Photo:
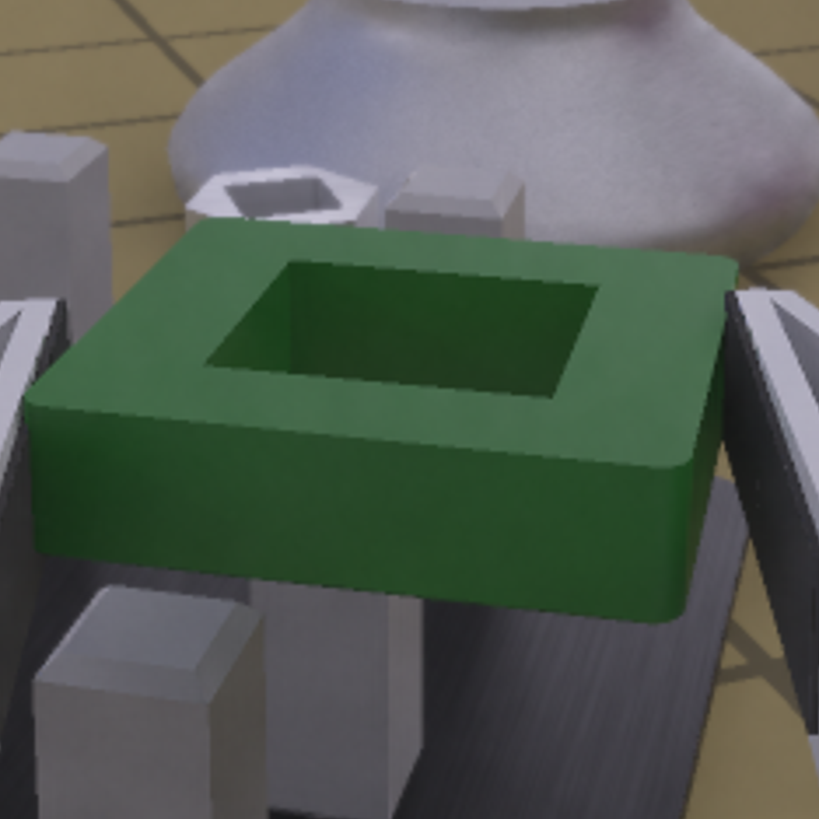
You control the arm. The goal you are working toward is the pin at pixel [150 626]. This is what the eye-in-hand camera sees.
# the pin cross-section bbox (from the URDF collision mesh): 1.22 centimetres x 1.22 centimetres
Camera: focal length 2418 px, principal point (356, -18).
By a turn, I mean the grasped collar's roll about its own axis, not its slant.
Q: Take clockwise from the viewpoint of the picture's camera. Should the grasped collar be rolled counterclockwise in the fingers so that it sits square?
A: yes

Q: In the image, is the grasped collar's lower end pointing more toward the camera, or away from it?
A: away

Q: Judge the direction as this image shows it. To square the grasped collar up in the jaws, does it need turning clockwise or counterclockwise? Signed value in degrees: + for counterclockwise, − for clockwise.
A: 12
